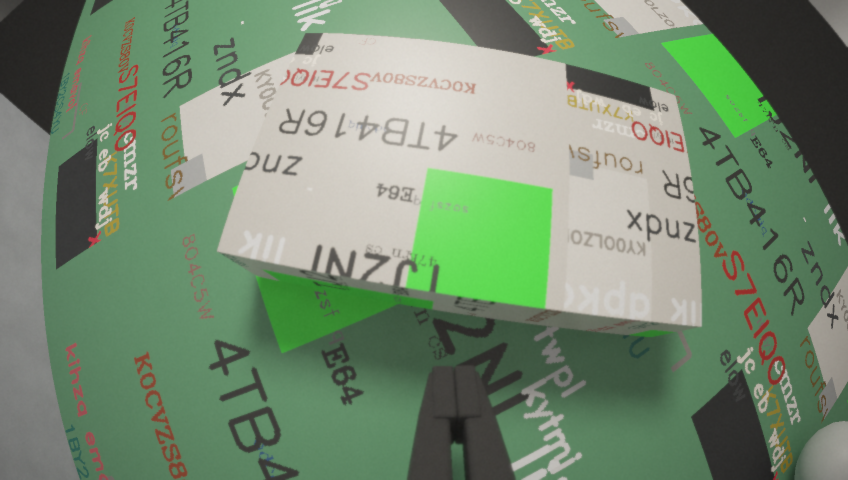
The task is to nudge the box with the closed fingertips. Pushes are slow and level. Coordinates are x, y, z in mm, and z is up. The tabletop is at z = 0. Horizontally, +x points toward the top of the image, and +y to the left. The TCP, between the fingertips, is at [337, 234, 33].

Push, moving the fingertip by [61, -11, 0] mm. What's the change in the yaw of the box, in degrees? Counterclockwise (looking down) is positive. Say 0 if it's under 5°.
0

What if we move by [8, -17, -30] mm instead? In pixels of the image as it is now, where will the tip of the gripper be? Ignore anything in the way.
[486, 359]

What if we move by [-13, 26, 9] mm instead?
[370, 422]

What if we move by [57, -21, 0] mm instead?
[506, 221]
